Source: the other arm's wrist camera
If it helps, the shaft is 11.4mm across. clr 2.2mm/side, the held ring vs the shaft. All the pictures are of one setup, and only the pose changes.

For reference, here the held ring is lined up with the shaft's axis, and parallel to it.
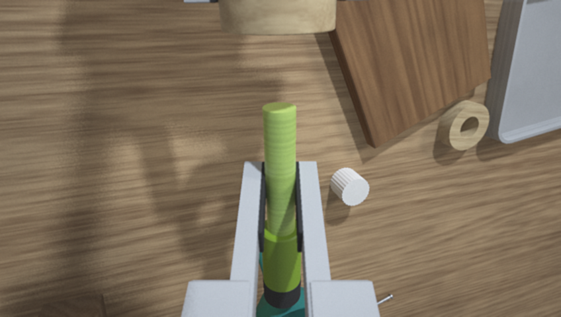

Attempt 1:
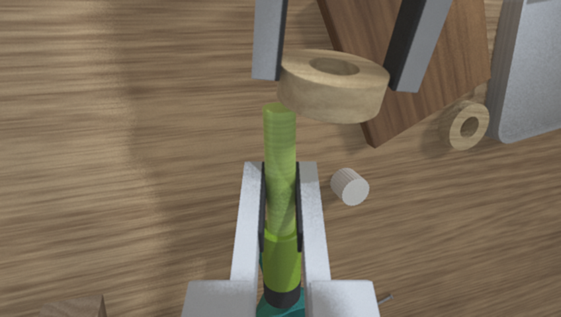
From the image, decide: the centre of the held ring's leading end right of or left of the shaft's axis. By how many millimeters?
Right, 15.9 mm

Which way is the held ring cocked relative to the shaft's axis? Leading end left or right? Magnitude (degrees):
Left, 7 degrees

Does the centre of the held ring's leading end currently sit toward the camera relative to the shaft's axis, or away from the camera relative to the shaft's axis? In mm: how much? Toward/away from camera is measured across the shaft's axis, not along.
0.0 mm
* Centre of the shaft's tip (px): [279, 107]

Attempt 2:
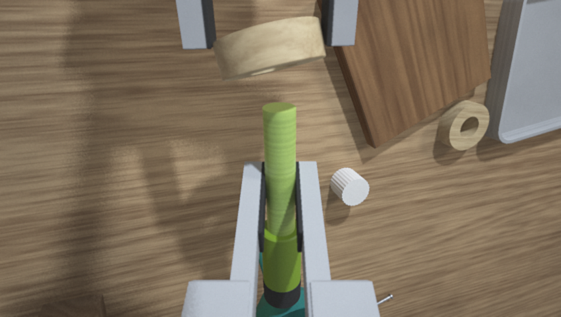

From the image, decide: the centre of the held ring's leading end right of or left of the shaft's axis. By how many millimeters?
Left, 1.5 mm

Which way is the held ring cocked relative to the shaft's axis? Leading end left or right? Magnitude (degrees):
Right, 12 degrees

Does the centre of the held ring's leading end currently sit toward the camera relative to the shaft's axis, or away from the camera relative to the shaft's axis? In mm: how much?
Away, 0.5 mm
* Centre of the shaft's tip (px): [279, 107]

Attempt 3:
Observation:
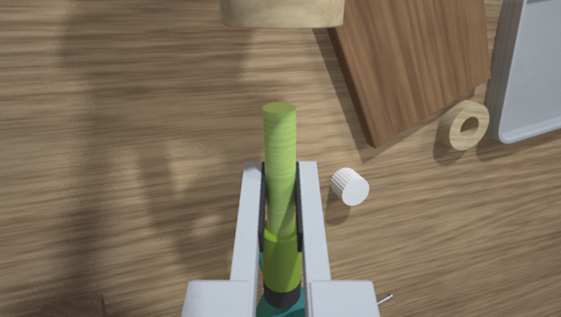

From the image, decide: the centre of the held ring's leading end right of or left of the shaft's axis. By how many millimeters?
Right, 1.1 mm

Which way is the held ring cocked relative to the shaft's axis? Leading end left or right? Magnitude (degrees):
Left, 1 degree

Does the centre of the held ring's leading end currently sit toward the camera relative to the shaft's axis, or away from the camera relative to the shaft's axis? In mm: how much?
Toward, 5.6 mm
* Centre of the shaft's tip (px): [279, 107]
